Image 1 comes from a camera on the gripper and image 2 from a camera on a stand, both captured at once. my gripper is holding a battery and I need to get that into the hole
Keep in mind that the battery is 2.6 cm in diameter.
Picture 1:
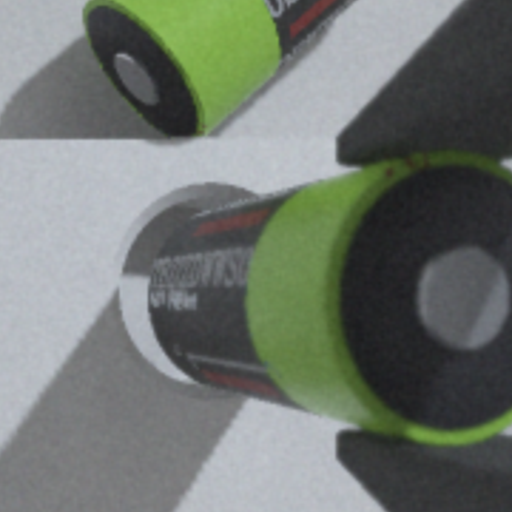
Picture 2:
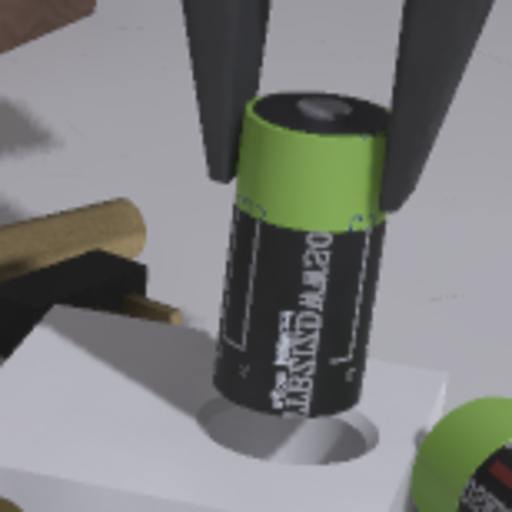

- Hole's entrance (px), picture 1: [215, 291]
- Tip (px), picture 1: [234, 298]
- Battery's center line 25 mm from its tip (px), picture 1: [319, 298]
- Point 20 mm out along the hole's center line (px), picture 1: [273, 290]
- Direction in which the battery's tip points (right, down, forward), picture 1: [-0.32, -0.01, 0.95]
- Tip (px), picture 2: [286, 389]
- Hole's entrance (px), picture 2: [287, 426]
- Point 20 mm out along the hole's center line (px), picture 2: [301, 320]
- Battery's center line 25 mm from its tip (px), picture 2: [304, 254]
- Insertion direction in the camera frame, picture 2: [-0.04, 0.89, 0.46]
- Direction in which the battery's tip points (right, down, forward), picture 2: [-0.04, 0.89, 0.46]
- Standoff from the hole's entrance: 7 mm
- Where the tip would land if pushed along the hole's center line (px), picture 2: [281, 425]
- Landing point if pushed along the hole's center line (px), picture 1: [216, 298]
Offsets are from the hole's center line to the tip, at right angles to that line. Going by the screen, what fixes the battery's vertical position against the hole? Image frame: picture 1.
Bring it higher
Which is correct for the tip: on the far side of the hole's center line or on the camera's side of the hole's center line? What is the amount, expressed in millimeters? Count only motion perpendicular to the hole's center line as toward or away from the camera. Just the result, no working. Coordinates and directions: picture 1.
0 mm
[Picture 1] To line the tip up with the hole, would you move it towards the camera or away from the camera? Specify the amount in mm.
0 mm
